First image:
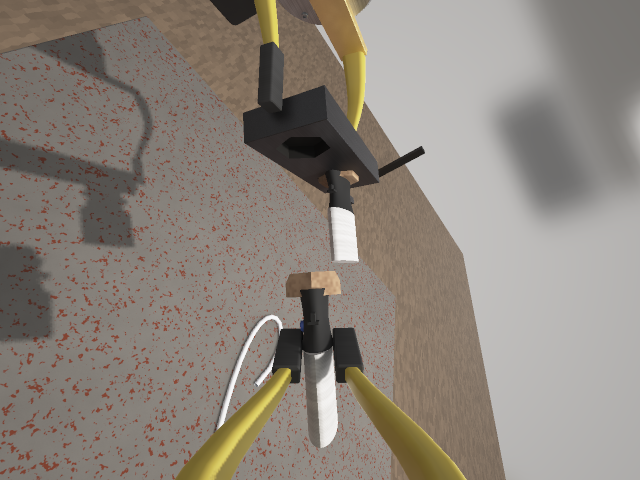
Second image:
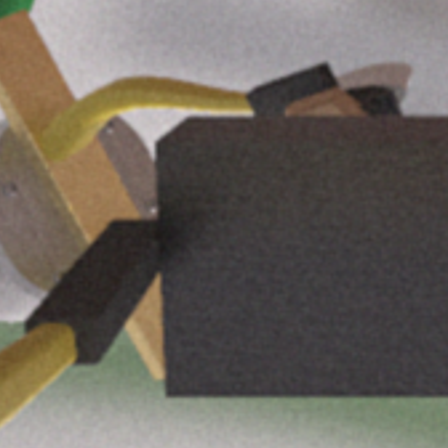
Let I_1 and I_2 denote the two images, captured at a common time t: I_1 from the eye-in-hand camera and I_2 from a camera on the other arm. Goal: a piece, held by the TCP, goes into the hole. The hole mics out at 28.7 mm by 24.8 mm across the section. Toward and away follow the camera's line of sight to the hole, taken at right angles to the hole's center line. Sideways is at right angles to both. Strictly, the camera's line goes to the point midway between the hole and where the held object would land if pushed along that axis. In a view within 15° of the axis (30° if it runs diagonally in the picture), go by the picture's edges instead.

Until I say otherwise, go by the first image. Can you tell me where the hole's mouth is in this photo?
(303,148)
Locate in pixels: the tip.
(313,273)
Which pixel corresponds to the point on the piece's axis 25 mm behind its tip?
(317,329)
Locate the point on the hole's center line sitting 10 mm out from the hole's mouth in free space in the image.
(304,166)
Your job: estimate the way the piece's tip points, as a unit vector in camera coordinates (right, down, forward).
[-0.07, -0.99, 0.15]
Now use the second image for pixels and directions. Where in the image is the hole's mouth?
(305,232)
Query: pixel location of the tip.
(323,146)
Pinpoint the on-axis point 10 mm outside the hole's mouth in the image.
(315,210)
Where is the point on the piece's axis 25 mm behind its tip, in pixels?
(338,119)
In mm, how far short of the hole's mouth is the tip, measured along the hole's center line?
64.7 mm
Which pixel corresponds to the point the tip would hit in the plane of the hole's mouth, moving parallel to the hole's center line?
(259,255)
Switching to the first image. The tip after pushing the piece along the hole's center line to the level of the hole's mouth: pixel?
(303,139)
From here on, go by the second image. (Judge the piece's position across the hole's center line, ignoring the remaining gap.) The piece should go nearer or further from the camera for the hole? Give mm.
Nearer, 7.9 mm.
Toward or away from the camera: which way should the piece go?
Toward the camera
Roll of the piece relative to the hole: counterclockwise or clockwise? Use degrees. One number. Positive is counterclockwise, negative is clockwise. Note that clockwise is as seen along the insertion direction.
-20
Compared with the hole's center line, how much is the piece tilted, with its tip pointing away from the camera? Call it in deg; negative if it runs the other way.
0
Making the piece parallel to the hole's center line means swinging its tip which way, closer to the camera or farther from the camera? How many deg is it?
0°
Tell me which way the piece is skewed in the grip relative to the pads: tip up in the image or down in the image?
up
